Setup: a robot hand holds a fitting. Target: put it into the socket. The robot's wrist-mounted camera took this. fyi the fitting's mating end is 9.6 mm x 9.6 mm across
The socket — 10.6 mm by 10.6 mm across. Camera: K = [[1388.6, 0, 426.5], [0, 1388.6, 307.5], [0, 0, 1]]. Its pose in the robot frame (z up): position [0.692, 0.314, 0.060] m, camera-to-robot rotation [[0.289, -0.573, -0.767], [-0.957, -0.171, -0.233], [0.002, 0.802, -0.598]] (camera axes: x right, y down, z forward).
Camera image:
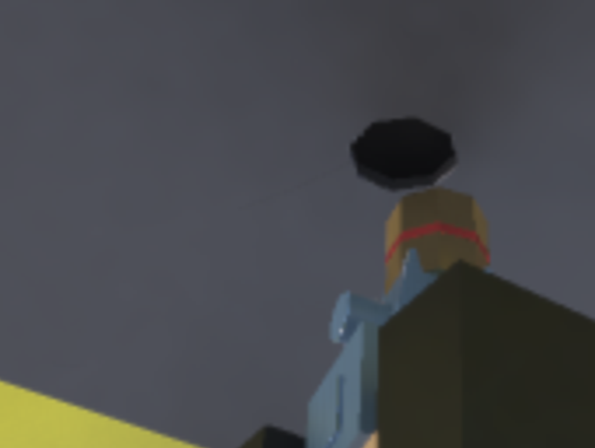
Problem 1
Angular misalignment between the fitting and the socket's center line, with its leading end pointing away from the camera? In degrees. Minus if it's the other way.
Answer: 0

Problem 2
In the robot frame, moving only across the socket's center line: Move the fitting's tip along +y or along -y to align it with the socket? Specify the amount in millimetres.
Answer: +y, 4 mm

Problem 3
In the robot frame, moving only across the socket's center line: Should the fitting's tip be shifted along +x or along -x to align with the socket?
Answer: +x

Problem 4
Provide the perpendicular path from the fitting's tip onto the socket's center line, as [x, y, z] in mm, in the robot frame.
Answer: [1.3, 4.0, 0.0]

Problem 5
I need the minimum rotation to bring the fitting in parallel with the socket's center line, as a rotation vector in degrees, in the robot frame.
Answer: [0, 0, 0]

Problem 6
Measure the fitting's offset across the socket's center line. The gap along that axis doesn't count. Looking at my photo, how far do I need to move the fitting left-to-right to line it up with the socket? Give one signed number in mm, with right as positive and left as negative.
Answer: -3 mm

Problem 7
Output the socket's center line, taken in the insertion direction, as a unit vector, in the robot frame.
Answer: [0.00, 0.00, -1.00]

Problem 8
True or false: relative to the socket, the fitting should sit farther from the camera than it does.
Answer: False
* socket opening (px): (403, 156)
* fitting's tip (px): (437, 218)
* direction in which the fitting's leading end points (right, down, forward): [-0.01, -0.80, 0.60]
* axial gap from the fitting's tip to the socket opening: 6 mm
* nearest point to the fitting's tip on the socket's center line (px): (403, 203)
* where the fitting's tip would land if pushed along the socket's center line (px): (436, 171)
